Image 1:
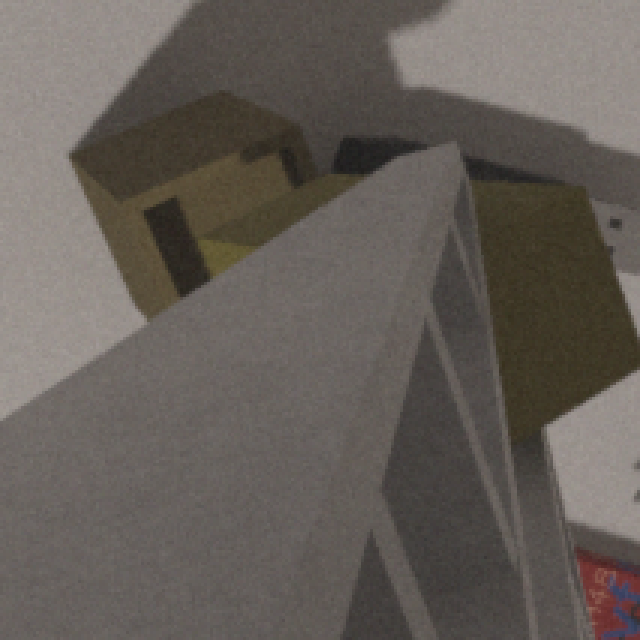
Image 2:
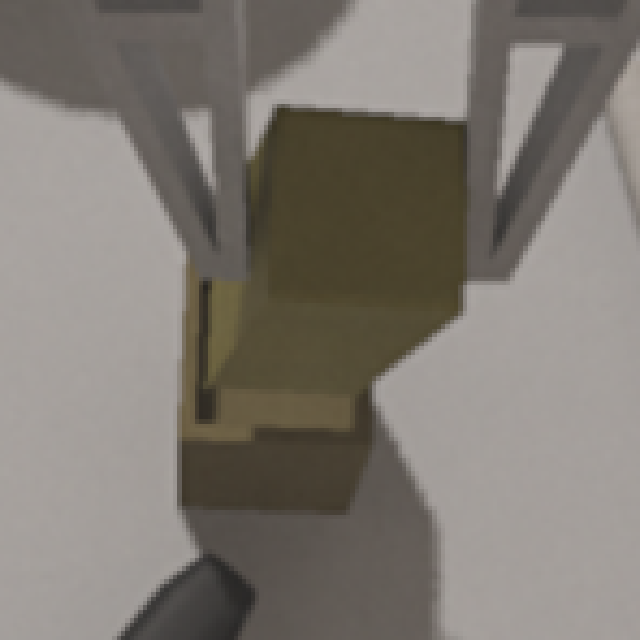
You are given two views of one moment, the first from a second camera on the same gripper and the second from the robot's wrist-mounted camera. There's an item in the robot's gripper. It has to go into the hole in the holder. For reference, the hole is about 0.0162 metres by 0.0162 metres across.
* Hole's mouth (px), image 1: (247, 250)
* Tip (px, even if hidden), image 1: (289, 273)
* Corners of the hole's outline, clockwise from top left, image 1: (142, 211), (291, 145), (346, 287), (204, 355)
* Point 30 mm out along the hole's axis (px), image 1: (342, 323)
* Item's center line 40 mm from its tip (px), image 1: (499, 313)
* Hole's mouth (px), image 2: (278, 349)
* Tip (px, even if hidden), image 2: (283, 318)
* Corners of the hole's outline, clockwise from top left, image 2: (200, 269), (359, 276), (357, 430), (193, 423)
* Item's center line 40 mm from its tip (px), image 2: (356, 225)
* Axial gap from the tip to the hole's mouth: 12.0 mm
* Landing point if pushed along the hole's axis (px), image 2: (277, 356)
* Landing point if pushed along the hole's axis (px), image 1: (254, 247)
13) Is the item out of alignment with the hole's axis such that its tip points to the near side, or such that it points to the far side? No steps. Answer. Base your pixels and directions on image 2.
Far side
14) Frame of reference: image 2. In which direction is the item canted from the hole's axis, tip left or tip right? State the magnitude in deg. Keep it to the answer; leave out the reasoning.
Left, 6 degrees
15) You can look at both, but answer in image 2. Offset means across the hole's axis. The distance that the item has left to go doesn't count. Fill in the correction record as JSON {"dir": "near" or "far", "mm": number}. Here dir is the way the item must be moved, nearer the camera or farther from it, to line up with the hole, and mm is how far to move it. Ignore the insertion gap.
{"dir": "far", "mm": 0.8}
